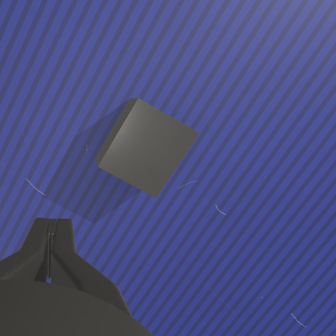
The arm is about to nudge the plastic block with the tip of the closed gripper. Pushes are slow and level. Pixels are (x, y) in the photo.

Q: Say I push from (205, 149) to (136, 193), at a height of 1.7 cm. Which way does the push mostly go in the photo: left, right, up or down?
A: left

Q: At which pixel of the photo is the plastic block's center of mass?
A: (143, 146)

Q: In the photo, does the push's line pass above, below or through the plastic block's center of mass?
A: Below it

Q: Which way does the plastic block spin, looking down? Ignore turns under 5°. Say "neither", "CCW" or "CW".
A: CW
